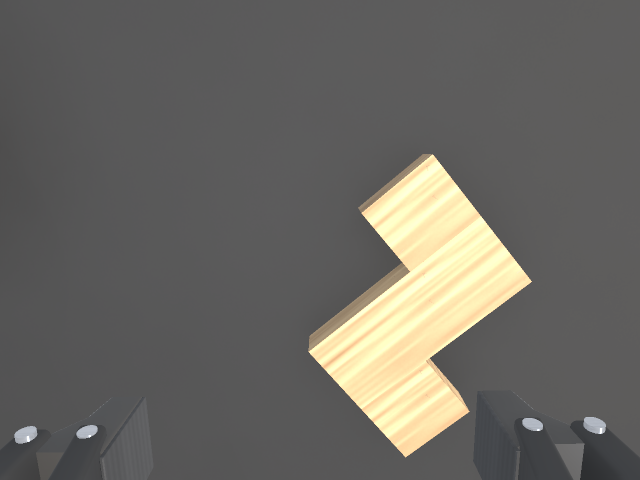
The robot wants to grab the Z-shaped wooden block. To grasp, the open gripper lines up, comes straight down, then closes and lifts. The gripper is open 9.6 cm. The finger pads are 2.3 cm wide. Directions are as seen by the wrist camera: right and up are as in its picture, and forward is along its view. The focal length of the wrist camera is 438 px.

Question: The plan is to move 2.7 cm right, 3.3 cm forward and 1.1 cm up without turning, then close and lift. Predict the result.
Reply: It's held firmly, and lifts cleanly.

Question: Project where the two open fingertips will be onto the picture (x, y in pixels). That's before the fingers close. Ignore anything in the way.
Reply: [257, 363] and [516, 358]
